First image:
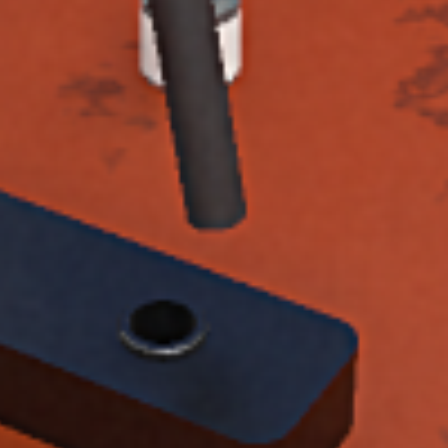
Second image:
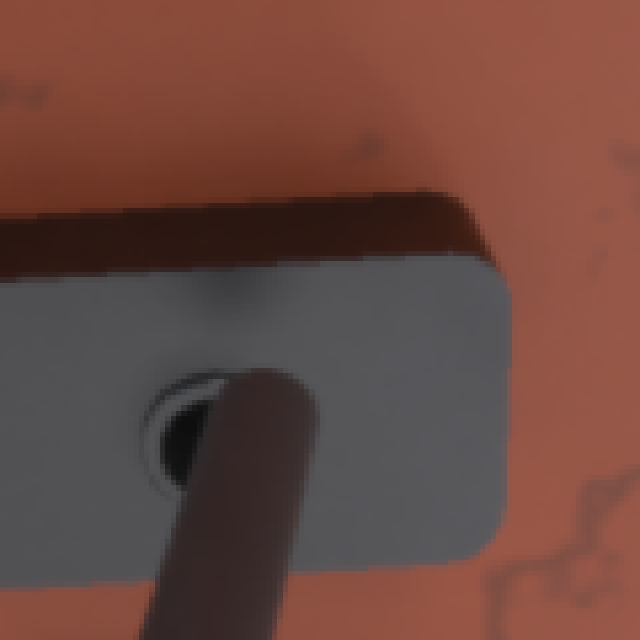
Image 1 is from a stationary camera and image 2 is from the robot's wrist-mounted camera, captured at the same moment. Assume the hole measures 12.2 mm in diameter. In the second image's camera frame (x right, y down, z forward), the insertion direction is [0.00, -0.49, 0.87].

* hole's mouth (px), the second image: (214, 448)
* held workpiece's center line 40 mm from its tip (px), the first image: (183, 14)
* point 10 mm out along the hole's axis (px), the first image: (162, 279)
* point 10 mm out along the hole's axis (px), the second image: (220, 490)
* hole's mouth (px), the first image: (162, 322)
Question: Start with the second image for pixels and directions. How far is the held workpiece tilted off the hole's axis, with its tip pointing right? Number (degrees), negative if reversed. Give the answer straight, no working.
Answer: +11
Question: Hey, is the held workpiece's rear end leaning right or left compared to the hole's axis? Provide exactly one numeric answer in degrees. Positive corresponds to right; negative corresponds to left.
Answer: -11
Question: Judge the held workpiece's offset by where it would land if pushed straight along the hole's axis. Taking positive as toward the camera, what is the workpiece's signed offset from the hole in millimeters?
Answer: +11 mm
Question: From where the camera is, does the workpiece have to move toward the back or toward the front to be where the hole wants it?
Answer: back
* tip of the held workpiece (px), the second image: (264, 418)
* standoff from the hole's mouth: 18 mm
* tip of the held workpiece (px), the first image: (217, 215)
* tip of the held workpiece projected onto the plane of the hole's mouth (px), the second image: (250, 346)
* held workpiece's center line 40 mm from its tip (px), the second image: (212, 616)
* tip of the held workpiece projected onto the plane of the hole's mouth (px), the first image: (215, 294)
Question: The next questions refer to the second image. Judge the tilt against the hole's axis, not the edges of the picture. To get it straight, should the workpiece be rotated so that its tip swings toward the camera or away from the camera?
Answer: Toward the camera
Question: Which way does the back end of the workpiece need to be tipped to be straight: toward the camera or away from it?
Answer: The back end needs to be tipped away from the camera.
